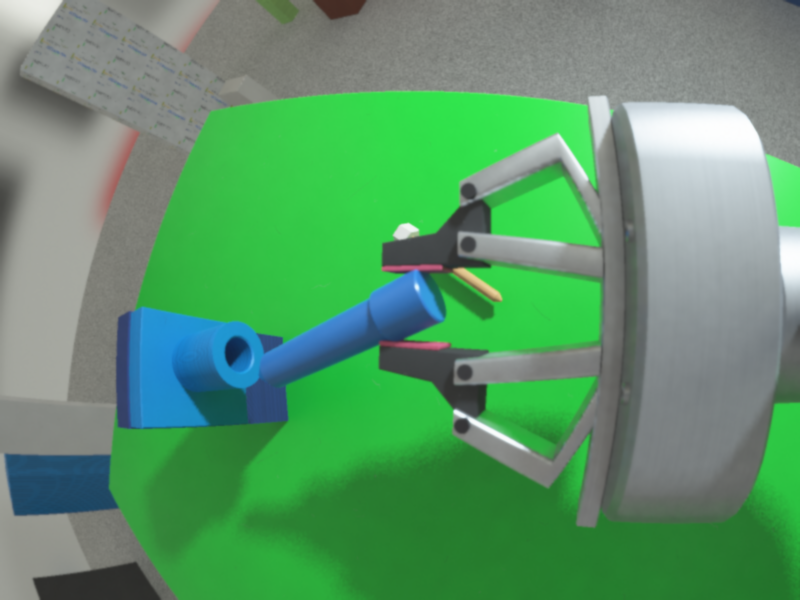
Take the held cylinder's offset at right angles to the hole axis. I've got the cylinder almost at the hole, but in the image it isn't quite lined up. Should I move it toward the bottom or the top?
top
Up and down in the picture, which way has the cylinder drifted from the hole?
Down
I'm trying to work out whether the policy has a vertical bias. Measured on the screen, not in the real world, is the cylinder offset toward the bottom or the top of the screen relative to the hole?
Bottom
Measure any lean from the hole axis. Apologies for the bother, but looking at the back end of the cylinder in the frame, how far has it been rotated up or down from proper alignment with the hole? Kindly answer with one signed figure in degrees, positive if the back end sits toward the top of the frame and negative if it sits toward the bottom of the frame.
+11°
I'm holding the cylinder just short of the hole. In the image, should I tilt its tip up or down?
Up
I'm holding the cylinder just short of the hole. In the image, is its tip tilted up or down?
Down
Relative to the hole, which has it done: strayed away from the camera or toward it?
toward
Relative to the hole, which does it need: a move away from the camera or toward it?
away
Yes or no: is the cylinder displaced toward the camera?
Yes
